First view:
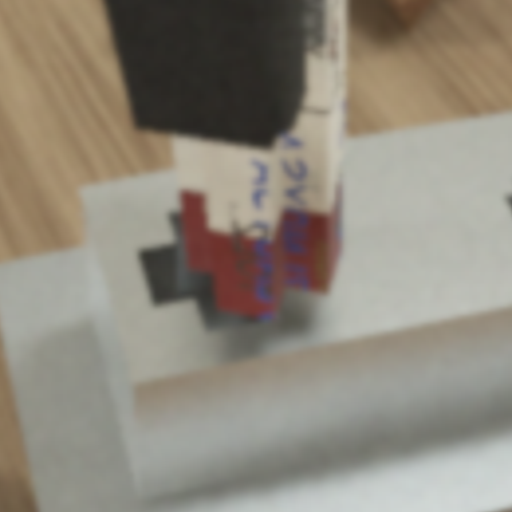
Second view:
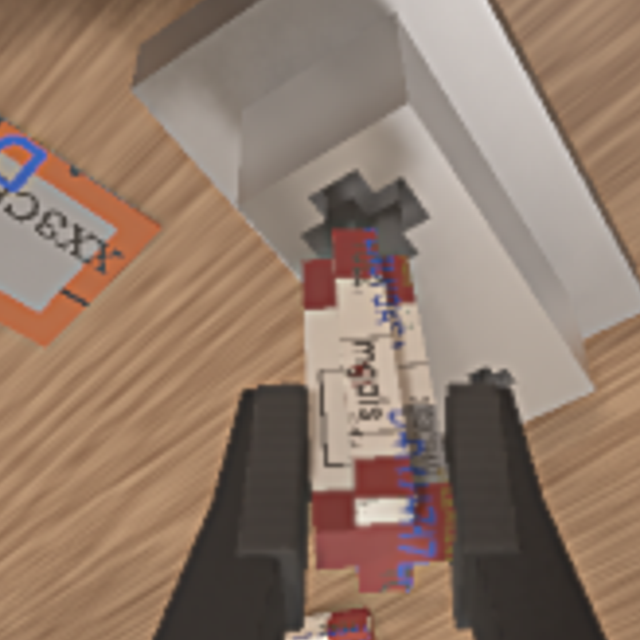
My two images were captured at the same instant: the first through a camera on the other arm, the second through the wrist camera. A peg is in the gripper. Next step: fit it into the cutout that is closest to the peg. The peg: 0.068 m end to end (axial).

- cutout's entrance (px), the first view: (221, 263)
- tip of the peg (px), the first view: (265, 260)
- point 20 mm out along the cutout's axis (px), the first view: (224, 168)
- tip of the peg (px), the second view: (355, 275)
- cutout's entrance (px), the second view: (365, 226)
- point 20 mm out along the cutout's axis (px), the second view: (370, 295)
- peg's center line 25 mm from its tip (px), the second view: (364, 357)
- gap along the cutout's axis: 6 mm
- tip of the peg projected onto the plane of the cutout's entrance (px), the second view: (353, 256)
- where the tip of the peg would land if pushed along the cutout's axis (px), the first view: (263, 286)

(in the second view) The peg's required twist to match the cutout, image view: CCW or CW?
CCW

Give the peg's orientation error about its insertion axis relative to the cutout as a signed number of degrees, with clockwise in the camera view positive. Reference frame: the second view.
32°

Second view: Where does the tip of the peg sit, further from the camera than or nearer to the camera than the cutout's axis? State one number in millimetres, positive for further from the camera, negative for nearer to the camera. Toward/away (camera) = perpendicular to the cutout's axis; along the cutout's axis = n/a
7

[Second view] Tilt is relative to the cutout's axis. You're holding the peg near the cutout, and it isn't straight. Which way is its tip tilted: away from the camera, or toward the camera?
away

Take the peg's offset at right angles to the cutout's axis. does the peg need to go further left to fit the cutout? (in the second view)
no

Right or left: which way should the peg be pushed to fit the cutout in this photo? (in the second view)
It should be pushed to the right.

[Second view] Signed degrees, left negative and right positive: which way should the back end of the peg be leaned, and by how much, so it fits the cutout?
-2°

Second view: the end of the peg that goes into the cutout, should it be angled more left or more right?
right
